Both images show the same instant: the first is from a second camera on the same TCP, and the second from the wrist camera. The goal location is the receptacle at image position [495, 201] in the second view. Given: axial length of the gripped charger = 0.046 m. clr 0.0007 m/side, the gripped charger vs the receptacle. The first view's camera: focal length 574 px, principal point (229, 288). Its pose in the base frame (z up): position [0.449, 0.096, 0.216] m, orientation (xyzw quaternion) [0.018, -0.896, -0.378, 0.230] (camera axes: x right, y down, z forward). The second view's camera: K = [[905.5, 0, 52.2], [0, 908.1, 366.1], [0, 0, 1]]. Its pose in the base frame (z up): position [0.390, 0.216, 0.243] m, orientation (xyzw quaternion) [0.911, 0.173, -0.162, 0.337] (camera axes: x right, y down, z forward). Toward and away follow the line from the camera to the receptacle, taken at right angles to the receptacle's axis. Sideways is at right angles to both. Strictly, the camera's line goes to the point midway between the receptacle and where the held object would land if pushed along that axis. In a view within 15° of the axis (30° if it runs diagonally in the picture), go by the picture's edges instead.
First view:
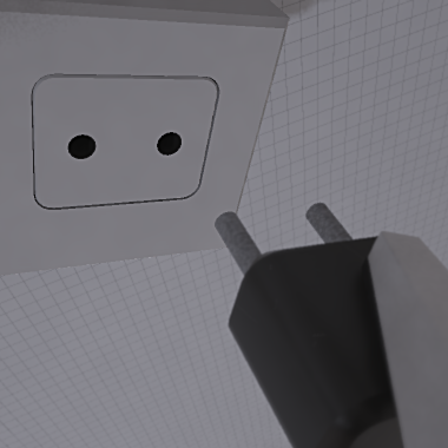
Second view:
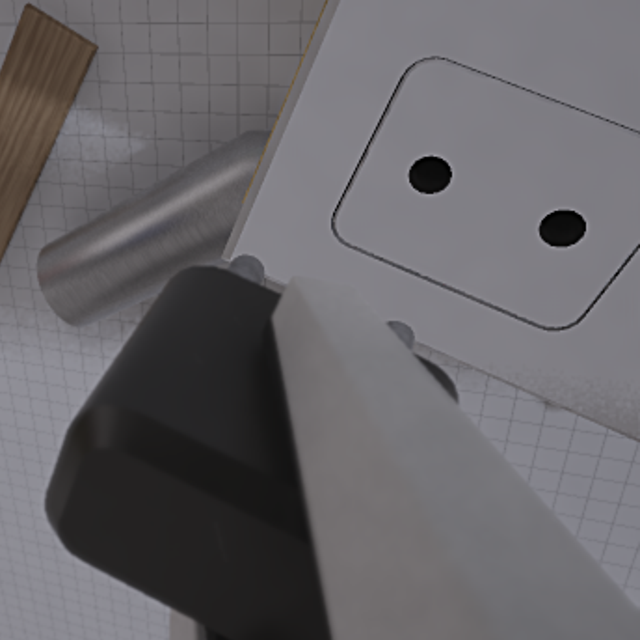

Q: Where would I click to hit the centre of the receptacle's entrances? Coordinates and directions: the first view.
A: (127, 145)
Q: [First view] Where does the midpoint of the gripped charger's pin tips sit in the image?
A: (271, 214)
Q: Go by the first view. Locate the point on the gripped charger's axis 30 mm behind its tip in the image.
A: (359, 340)
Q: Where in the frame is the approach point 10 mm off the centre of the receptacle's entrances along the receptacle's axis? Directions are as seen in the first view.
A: (141, 172)
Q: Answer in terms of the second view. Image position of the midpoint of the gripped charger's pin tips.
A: (320, 301)
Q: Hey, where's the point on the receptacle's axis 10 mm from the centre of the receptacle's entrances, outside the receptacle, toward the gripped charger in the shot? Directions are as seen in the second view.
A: (490, 234)
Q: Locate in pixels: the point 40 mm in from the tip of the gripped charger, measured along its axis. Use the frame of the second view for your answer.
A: (232, 519)
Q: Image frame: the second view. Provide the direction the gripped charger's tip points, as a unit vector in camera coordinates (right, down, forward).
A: [0.41, -0.53, 0.74]
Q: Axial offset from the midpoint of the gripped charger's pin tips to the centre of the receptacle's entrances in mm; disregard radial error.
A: 33.2 mm
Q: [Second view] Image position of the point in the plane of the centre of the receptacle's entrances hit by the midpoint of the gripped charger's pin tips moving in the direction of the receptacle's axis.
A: (365, 186)
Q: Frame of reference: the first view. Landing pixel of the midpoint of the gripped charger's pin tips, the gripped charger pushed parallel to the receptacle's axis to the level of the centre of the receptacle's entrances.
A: (203, 121)
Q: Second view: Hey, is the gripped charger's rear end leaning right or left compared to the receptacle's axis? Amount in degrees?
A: 0 degrees
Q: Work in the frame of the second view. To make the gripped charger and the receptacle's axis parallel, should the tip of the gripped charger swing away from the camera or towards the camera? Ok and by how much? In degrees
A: towards, 2 degrees
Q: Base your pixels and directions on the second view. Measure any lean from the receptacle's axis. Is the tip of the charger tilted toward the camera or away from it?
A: away
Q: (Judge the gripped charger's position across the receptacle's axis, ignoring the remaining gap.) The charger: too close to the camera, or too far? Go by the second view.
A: Too far
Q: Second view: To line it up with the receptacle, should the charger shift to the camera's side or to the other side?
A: the camera's side
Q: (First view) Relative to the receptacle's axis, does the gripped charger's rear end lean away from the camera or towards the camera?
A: away
